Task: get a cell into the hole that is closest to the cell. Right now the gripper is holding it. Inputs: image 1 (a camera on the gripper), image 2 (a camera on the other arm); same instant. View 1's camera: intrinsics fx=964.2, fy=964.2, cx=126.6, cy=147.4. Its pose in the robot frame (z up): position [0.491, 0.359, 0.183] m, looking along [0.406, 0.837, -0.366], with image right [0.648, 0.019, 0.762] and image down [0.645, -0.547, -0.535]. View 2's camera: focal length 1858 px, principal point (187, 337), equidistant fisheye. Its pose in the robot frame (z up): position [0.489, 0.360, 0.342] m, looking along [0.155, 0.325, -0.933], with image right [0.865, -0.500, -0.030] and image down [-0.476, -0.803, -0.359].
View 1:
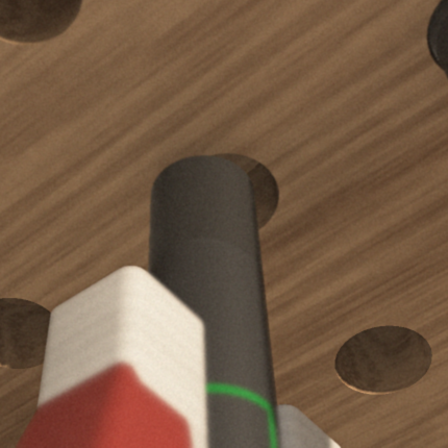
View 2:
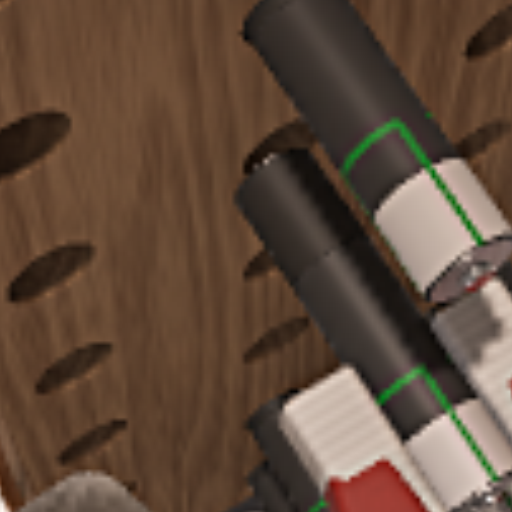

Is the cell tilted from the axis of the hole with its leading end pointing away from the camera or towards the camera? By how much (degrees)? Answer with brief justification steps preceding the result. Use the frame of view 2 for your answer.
If it were straight, the cell would be seen about 68° from end-on
It's seen about 71° from end-on
Its tail end leans 71 - 68 = 3° away from the camera, so its leading end points towards the camera
Answer: Towards, 3°
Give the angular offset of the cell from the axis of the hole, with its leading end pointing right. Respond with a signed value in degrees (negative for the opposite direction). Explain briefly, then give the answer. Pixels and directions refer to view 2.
Leading end at (270, 174)
30 mm back along its center line: (416, 390)
If it were straight, that would be at (412, 389)
The difference has a component of 2.7 px right
At about 9.15 px/mm, that's 2.7 / 9.15 = 0.3 mm
Its tail end leans asin(0.3 / 30) = 1° that way, so its leading end points left
Answer: -1
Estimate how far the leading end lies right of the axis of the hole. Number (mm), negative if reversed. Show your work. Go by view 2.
Leading end at (270, 174), hole at (284, 146)
Gap along the axis ≈ 1.8 mm
Pushed straight in, it lands at (262, 161)
Its miss has a component of 26.9 px left
Scale that way ≈ 8.75 px/mm
Offset = 26.9 / 8.75 = 3.1 mm
Answer: -3.1
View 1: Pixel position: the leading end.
(202, 194)
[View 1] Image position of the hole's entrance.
(224, 198)
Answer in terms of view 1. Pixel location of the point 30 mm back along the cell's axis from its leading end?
(211, 440)
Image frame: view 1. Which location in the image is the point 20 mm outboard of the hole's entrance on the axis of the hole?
(240, 334)
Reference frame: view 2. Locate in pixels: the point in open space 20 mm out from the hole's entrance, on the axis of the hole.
(378, 286)
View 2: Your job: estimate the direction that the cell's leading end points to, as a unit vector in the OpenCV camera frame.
[-0.52, -0.81, 0.28]
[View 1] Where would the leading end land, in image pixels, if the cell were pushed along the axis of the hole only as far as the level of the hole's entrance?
(201, 184)
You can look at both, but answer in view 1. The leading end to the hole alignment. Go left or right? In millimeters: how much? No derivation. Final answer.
Right, 2.3 mm
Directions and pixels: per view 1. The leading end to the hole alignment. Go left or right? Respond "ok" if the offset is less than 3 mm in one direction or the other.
ok
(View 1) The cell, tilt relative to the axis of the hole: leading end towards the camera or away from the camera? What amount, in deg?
Towards, 3°
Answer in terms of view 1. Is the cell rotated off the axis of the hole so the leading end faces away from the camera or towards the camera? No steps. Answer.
Towards
